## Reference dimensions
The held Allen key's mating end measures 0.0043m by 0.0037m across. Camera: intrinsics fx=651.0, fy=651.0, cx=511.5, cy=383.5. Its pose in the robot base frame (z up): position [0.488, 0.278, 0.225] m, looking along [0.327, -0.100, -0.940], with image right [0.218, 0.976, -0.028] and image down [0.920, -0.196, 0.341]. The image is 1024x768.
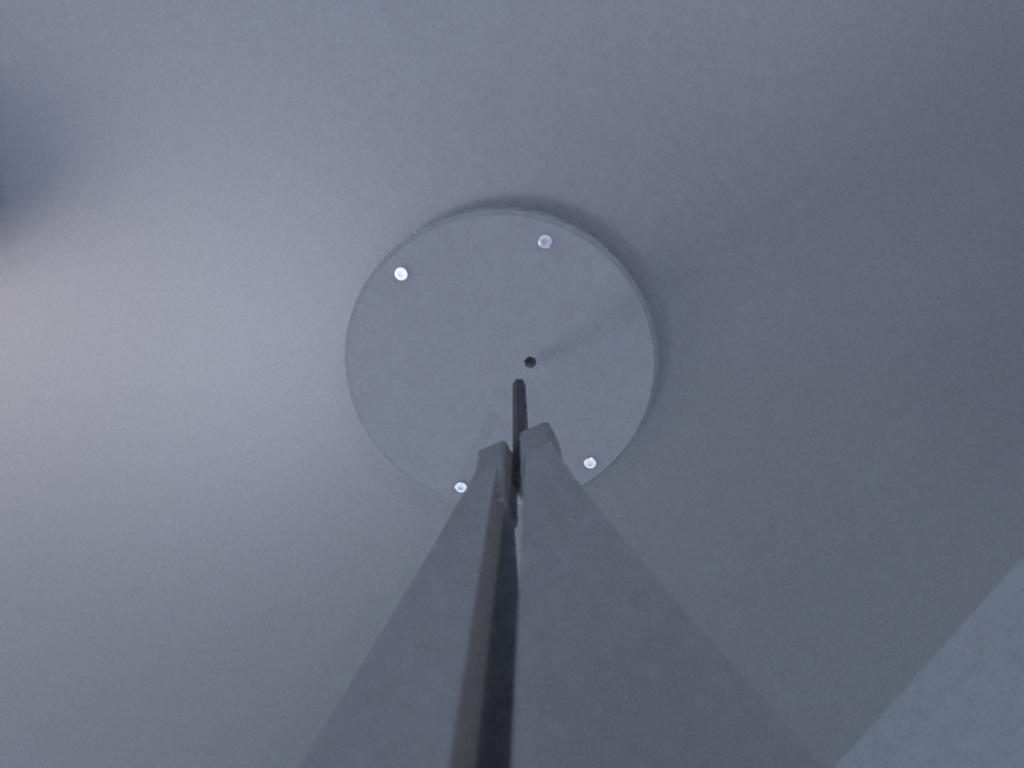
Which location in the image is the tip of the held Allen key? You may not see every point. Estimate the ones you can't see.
(519, 384)

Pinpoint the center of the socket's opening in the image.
(530, 362)

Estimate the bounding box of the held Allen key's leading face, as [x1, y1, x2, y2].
[512, 378, 525, 389]

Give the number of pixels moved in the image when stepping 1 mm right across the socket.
2.9

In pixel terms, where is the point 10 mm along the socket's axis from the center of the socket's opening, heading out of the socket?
(530, 371)

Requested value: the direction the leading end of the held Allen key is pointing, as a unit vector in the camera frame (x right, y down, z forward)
[0.00, -0.33, 0.94]

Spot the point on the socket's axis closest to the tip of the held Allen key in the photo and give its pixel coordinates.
(530, 376)

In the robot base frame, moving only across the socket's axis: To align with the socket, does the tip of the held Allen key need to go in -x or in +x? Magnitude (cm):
-x, 0.19 cm

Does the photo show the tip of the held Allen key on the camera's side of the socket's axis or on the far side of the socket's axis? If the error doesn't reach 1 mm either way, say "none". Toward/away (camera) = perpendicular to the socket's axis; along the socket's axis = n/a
Far side

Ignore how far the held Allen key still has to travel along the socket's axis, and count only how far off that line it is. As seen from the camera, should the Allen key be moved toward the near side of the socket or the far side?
near

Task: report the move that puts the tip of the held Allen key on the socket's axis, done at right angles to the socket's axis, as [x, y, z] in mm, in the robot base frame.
[-1.9, 4.1, 0.0]

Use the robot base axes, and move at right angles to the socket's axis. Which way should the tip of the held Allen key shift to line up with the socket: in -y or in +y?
+y

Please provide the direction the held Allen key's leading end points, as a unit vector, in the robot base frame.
[0.00, -0.03, -1.00]

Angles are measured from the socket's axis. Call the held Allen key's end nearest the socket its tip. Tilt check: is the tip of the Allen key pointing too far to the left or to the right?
left

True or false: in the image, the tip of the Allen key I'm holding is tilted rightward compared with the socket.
False

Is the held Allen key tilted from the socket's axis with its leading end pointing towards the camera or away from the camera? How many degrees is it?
Away, 1 degree

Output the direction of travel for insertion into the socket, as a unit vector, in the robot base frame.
[0.00, 0.00, -1.00]

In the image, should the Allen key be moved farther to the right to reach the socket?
Yes

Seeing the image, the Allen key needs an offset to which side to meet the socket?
The right

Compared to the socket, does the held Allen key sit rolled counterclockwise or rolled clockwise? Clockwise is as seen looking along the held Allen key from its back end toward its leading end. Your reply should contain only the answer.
Counterclockwise

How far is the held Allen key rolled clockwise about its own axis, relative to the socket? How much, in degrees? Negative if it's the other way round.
-13
